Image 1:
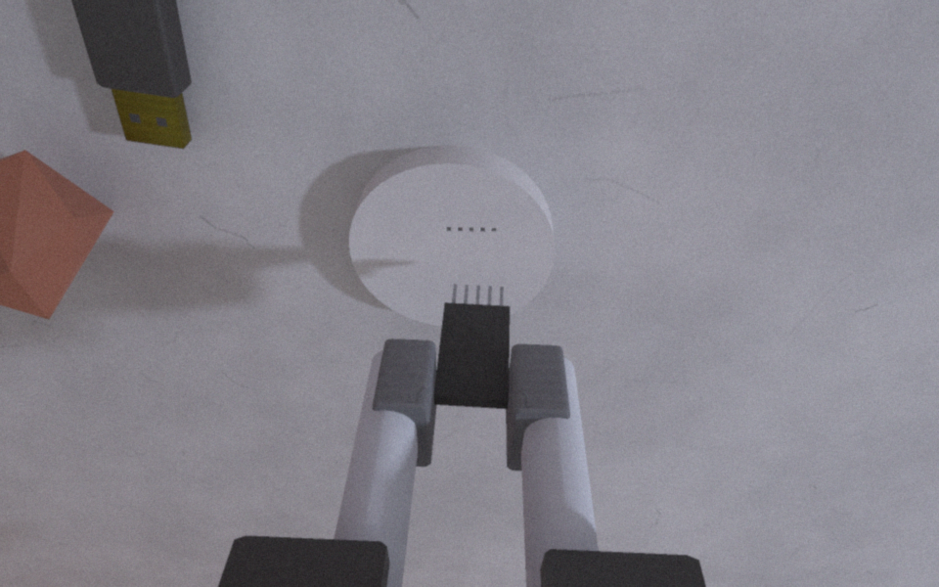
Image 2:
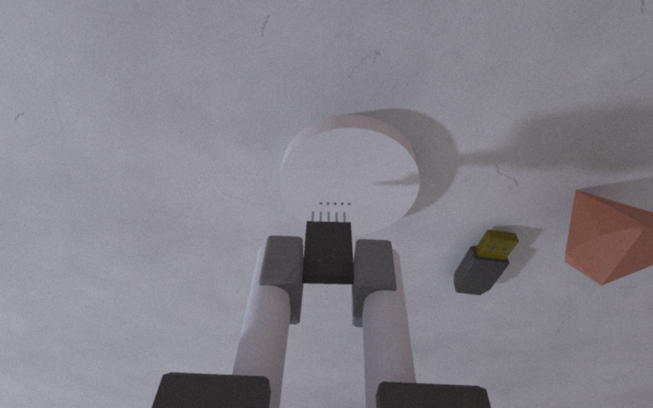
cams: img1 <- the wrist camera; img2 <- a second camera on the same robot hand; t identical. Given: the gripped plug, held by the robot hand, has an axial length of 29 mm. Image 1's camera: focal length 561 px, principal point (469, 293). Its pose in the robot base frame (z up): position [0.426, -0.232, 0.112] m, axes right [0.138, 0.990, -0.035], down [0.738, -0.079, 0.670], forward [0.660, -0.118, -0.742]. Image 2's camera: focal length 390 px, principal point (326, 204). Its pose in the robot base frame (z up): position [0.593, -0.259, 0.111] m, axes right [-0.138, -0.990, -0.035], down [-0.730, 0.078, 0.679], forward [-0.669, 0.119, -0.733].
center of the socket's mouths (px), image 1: (470, 229)

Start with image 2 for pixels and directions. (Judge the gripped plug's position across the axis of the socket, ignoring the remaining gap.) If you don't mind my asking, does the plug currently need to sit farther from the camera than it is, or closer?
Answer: farther

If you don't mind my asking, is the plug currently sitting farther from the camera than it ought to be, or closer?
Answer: closer
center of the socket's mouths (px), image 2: (335, 203)
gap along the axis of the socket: 11.6 mm
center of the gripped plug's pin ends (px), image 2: (328, 212)
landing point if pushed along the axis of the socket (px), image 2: (329, 189)
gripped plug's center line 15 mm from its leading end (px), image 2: (328, 244)
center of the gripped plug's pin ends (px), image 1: (478, 286)
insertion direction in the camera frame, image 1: [0.03, -0.67, 0.74]
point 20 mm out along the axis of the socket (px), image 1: (467, 288)

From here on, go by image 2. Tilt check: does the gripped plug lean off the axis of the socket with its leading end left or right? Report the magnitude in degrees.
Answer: 1.3 deg left

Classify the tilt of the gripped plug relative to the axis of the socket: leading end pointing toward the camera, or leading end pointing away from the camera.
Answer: away
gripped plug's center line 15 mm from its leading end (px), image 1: (474, 341)
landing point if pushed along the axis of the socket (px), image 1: (479, 253)
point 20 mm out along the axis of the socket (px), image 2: (334, 246)
